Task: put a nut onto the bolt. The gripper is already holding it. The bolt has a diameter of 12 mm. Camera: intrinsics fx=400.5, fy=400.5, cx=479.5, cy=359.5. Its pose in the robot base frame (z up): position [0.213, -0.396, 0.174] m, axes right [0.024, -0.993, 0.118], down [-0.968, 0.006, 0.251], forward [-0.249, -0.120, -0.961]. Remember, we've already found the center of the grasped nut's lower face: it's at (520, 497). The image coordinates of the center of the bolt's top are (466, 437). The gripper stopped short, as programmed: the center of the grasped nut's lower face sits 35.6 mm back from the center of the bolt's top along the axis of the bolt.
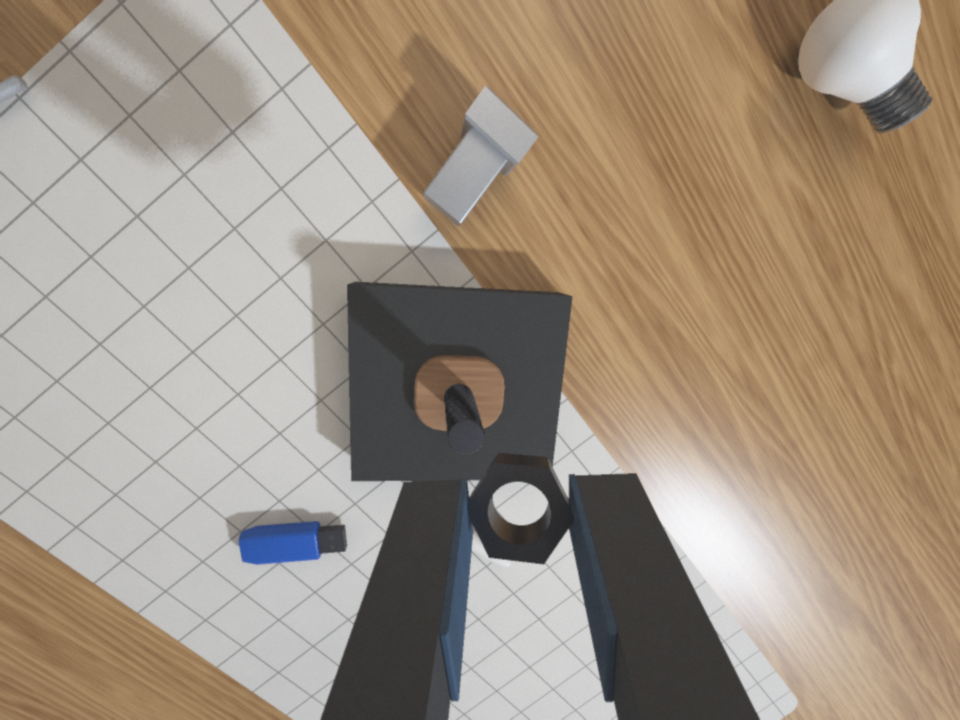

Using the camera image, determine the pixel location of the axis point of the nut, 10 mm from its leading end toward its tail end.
(519, 513)

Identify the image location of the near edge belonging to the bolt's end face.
(461, 421)

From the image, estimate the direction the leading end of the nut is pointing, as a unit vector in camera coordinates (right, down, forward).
[0.12, 0.02, 0.99]

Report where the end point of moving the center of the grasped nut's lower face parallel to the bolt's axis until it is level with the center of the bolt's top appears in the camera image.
(495, 430)

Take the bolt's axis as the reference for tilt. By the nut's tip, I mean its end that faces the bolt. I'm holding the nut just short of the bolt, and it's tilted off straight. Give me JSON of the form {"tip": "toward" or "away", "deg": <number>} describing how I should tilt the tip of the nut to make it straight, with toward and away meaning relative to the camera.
{"tip": "toward", "deg": 19}

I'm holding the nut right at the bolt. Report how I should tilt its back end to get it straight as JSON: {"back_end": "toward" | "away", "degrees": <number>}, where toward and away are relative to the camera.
{"back_end": "away", "degrees": 19}

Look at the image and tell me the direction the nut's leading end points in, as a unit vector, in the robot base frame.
[-0.26, -0.24, -0.93]

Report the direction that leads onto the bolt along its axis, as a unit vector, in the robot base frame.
[0.00, 0.00, -1.00]

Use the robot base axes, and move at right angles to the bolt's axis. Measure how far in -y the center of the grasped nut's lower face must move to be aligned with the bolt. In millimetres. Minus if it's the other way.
-9

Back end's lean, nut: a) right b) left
b

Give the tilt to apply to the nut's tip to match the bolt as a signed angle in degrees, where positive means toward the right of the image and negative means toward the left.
-9°
